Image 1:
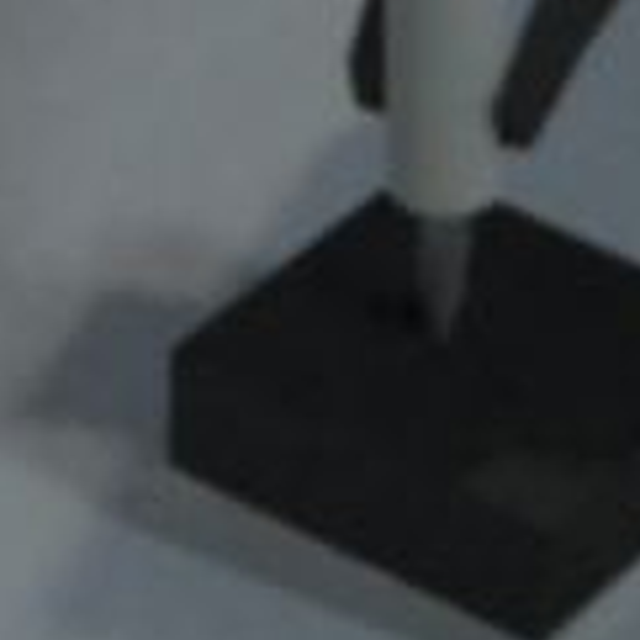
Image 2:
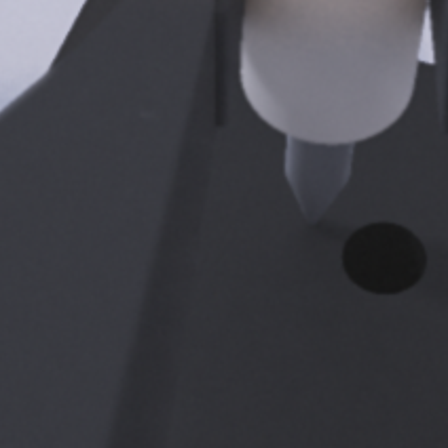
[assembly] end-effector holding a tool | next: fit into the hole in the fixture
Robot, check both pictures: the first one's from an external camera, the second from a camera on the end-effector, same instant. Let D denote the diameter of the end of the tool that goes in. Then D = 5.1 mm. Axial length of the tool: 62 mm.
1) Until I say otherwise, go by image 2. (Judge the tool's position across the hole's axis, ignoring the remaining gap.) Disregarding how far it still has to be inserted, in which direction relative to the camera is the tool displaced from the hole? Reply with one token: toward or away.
away
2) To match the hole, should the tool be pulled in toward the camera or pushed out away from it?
Pulled in
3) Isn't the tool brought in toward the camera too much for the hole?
No
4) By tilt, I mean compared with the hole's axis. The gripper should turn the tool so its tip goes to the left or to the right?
So the tip goes to the right.
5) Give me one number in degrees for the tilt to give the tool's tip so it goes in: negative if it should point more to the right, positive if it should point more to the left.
-3°
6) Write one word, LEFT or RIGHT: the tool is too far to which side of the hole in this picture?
LEFT
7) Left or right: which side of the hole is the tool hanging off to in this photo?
left
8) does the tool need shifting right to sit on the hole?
yes
